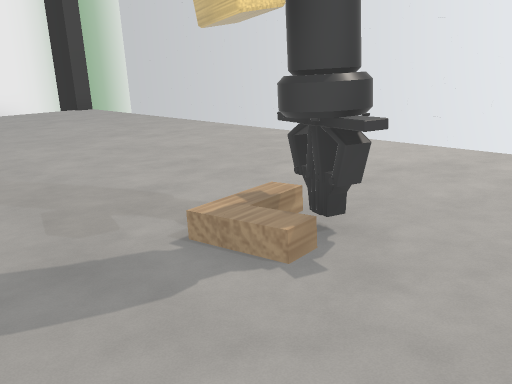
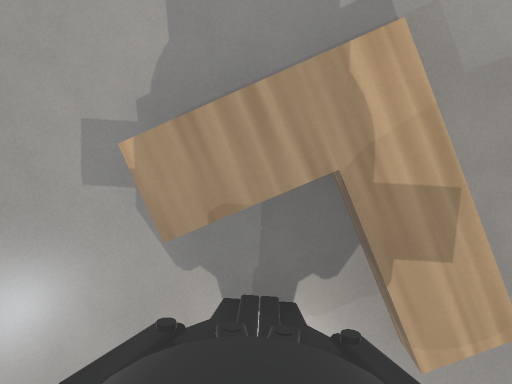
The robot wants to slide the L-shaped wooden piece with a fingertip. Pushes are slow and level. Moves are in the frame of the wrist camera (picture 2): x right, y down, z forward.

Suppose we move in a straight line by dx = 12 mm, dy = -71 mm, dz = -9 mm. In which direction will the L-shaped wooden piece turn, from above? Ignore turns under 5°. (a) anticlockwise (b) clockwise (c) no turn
b
